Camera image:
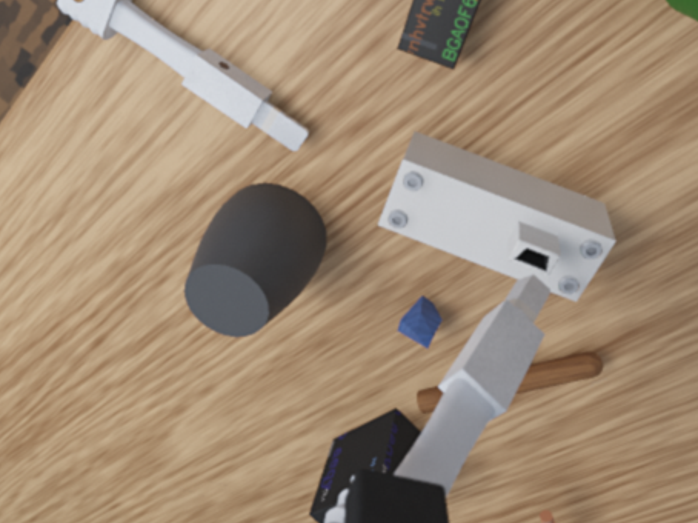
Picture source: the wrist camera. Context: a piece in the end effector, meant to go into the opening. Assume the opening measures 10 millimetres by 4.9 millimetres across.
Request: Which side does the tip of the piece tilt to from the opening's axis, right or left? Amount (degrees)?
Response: right, 20°
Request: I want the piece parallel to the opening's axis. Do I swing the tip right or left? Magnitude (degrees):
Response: left, 20°
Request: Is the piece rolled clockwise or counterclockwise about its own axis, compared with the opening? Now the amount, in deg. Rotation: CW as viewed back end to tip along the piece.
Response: clockwise, 14°
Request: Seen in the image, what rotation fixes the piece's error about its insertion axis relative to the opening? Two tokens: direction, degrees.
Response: anticlockwise 14
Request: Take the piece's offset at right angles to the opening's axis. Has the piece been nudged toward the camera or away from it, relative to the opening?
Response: Toward it
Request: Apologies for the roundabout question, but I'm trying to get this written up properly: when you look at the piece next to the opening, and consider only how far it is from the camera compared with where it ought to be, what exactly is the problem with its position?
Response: It's too close to the camera
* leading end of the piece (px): (537, 284)
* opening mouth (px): (534, 258)
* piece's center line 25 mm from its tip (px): (505, 340)
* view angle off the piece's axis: 39°
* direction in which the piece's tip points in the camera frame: [0.53, -0.43, 0.73]
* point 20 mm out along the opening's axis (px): (536, 298)
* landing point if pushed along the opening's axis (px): (535, 254)
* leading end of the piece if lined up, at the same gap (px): (536, 289)
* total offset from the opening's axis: 2 mm
